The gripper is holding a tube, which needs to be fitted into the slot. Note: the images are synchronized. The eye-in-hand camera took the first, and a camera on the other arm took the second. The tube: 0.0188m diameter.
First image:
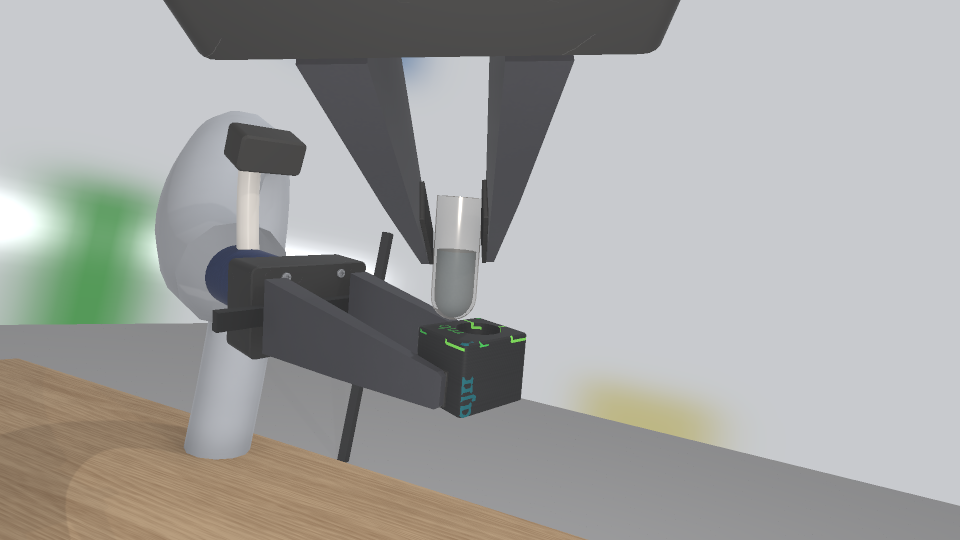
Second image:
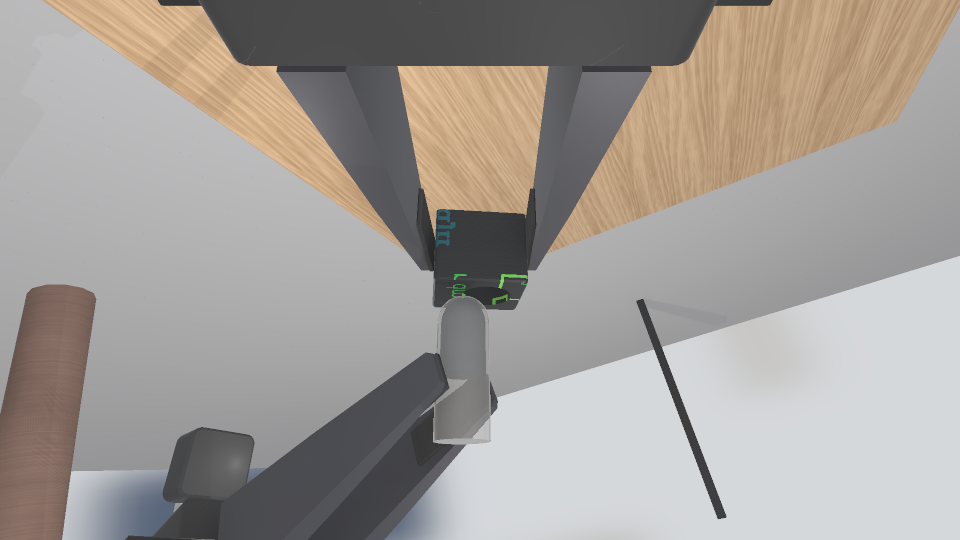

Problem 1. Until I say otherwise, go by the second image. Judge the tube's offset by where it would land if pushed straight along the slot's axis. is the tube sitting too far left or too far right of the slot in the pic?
too far left
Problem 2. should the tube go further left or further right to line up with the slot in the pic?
further right
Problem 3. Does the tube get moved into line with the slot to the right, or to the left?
right
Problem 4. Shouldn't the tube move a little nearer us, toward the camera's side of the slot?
No
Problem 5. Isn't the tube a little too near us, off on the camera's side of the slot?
Yes
